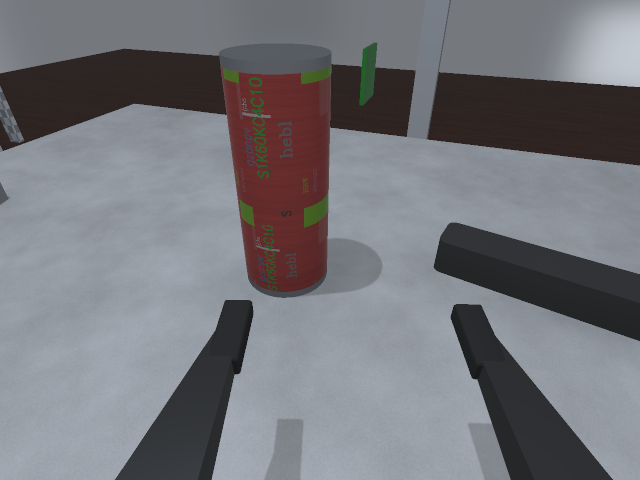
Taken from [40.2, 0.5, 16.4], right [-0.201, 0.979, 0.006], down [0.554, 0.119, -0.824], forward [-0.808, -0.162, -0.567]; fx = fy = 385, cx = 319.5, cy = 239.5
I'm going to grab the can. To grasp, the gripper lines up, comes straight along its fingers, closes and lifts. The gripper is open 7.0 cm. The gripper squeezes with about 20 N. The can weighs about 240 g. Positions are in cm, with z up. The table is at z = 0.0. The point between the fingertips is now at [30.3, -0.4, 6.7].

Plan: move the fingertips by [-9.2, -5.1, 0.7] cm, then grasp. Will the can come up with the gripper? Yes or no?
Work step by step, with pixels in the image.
Open fingertips: [221, 170] and [346, 172]
Their height above the table: 7.4 cm
Way in: clear.
The fingers overlap it by 2.3 cm from their tips.
Width at the pads: 5.1 cm
Once gripped, the pads press on it about 10° from head-on.
Weight: about 240 g
Center of mass: [282, 179]
The pads can hold that.
Answer: Yes
